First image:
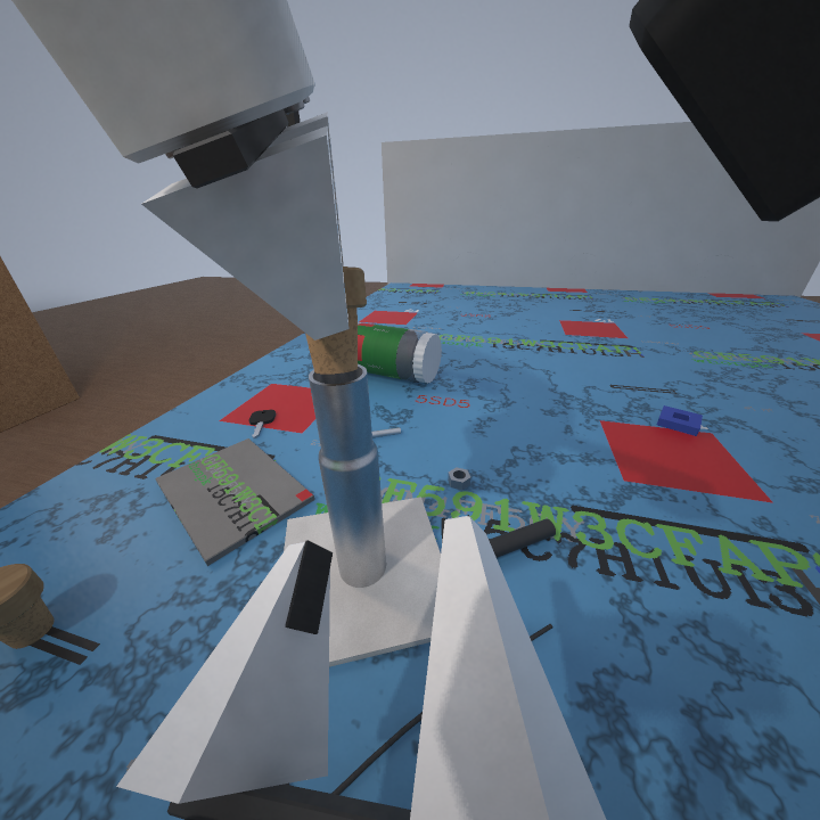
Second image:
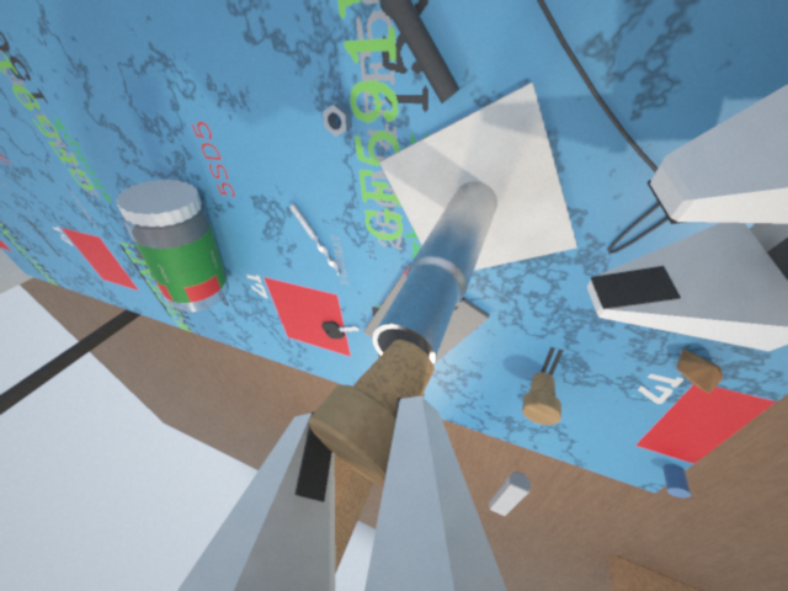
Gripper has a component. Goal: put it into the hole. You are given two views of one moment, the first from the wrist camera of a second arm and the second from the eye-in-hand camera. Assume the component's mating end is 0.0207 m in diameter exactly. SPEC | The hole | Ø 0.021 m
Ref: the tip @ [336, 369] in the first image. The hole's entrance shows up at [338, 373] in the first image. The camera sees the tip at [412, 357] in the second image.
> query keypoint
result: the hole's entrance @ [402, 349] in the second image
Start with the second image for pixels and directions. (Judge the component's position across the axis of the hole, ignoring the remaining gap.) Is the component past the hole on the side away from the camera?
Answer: No

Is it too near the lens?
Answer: Yes

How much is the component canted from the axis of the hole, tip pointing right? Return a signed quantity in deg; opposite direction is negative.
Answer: 9

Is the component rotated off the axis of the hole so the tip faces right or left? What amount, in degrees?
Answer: right, 9 degrees

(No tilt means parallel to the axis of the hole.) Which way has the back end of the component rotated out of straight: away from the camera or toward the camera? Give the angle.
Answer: Away from the camera, 8°

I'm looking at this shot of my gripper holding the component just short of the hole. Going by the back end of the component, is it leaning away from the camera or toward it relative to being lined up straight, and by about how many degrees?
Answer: Away from the camera, 8°
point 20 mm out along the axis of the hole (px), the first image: [332, 326]
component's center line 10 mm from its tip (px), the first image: [333, 344]
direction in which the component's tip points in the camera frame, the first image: [0.05, 0.95, 0.31]
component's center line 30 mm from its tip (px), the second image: [361, 432]
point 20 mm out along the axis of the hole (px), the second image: [380, 394]
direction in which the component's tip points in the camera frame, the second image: [0.55, -0.63, 0.55]
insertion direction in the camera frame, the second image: [0.39, -0.61, 0.69]
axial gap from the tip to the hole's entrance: 0.004 m
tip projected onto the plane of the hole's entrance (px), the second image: [416, 348]
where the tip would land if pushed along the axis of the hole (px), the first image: [337, 379]

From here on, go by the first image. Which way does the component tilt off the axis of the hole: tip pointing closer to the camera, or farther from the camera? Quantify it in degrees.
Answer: closer, 12 degrees
